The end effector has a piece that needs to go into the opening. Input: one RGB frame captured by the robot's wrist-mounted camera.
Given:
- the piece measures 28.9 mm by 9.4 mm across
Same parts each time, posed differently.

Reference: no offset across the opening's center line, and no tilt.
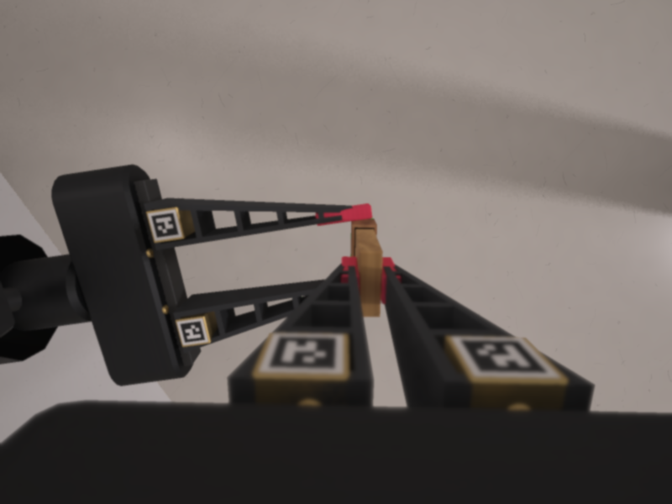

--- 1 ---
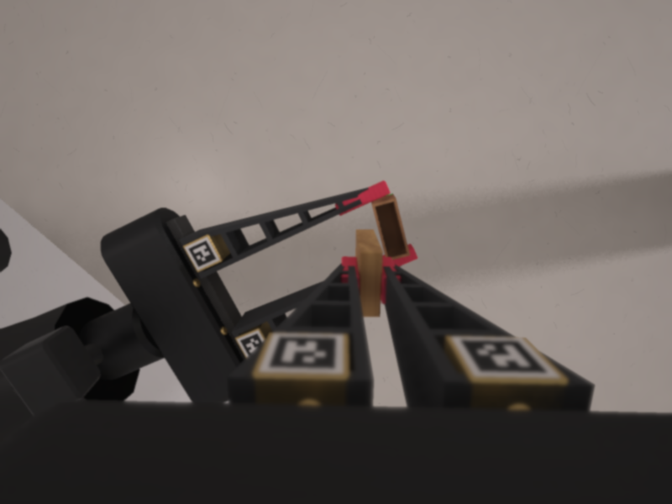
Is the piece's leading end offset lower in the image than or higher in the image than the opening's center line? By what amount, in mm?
12.6 mm lower
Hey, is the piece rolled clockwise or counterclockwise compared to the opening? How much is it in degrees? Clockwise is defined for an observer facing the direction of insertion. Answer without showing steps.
17° clockwise
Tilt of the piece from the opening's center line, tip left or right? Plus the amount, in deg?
3° left
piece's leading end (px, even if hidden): [363, 255]
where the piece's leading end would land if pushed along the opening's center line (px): [363, 252]

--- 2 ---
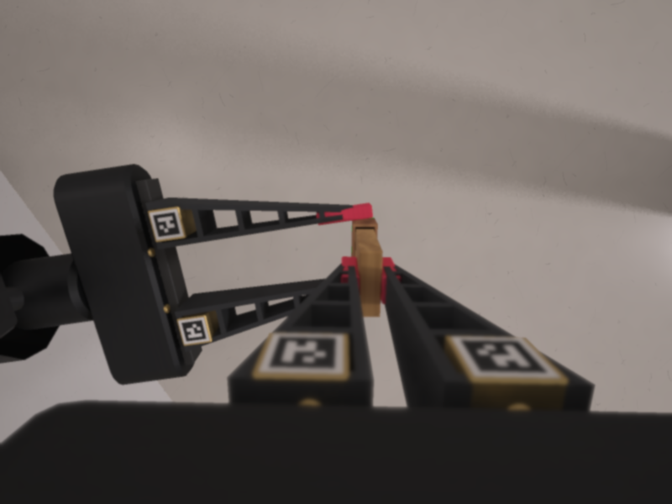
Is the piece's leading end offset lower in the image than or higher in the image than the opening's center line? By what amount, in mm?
0.2 mm lower
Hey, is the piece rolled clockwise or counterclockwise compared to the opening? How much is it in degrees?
0°
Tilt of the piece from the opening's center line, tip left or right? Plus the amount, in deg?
0°
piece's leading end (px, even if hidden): [364, 255]
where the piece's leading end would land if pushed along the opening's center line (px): [363, 254]

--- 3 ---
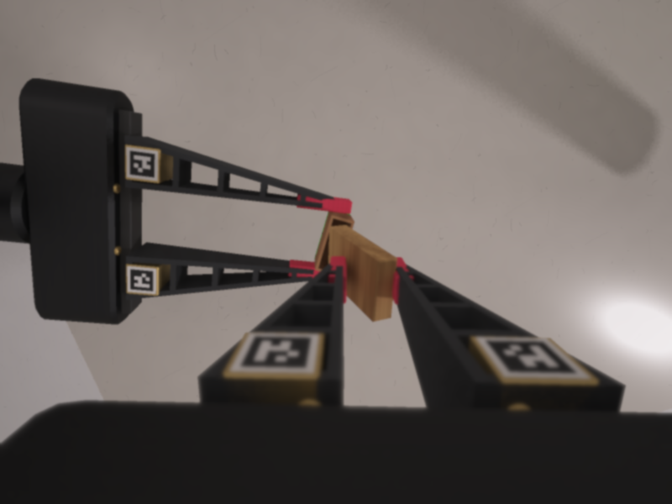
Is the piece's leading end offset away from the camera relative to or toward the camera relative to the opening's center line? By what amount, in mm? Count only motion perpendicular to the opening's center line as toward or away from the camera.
0.0 mm
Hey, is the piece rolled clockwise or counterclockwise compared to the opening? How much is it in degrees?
16° counterclockwise
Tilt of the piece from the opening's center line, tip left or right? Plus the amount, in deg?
18° left
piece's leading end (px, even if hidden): [336, 251]
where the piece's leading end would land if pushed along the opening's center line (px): [334, 246]

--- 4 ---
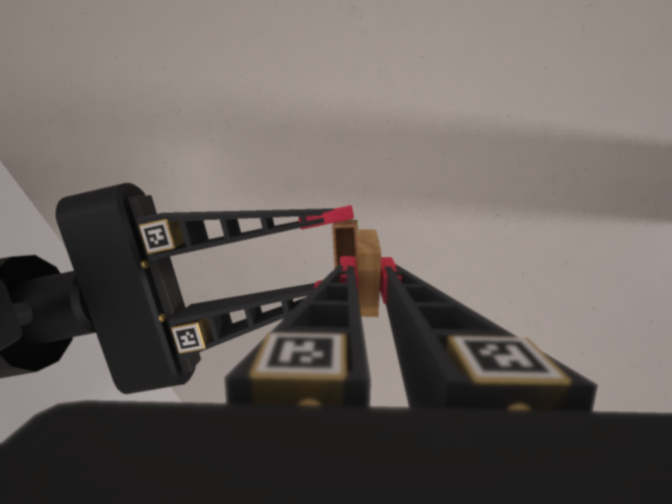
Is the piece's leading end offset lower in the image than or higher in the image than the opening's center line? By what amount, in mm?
0.4 mm higher
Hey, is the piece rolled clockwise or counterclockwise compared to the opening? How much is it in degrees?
4° clockwise
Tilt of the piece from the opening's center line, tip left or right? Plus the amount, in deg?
2° left
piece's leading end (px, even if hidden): [366, 255]
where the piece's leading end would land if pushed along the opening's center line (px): [366, 254]

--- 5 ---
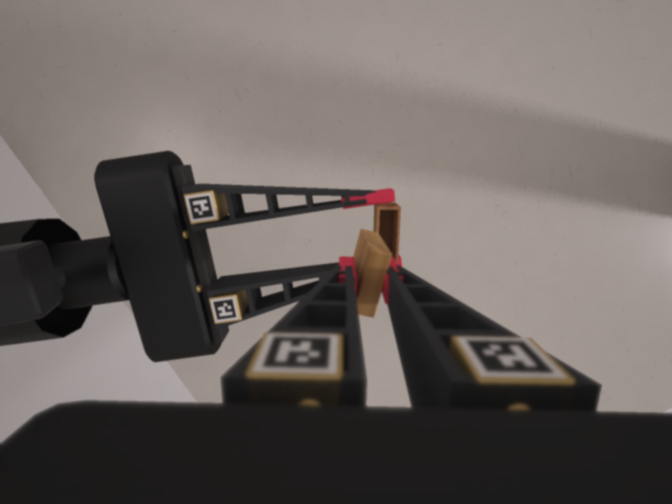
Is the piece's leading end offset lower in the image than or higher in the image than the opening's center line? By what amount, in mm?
7.8 mm lower
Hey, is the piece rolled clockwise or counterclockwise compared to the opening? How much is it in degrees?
13° clockwise
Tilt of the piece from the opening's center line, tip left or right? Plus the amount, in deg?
2° left
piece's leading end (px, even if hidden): [362, 255]
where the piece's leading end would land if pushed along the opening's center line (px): [360, 248]

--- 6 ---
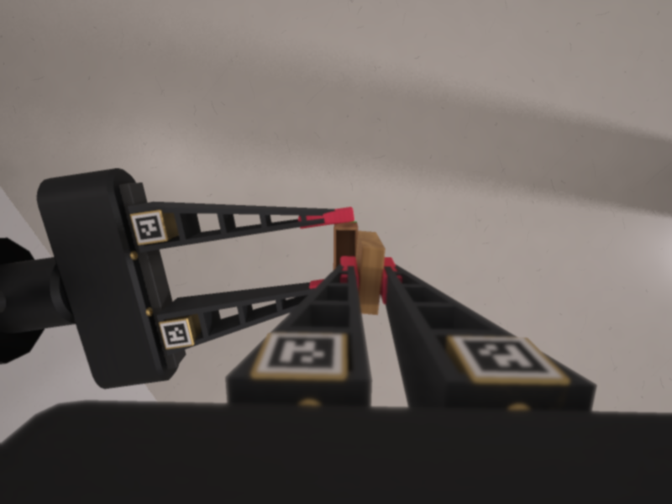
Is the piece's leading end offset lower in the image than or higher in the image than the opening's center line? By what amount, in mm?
0.5 mm higher
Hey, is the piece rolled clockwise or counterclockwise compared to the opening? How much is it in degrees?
4° clockwise
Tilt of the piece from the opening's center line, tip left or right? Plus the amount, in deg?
0°
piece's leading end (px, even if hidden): [364, 257]
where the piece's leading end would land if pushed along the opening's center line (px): [364, 256]

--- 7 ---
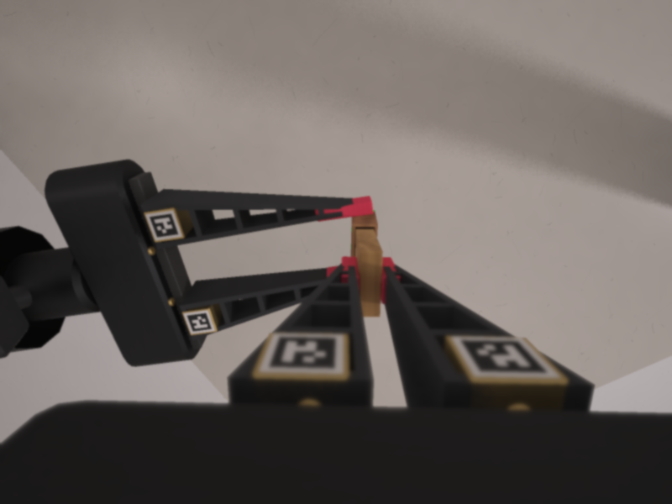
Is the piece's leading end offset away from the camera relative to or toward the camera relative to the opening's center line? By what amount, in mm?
0.3 mm away
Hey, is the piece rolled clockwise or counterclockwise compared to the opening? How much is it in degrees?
0°
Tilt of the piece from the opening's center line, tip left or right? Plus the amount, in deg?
1° left
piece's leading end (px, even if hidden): [363, 255]
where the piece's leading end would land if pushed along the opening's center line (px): [363, 252]
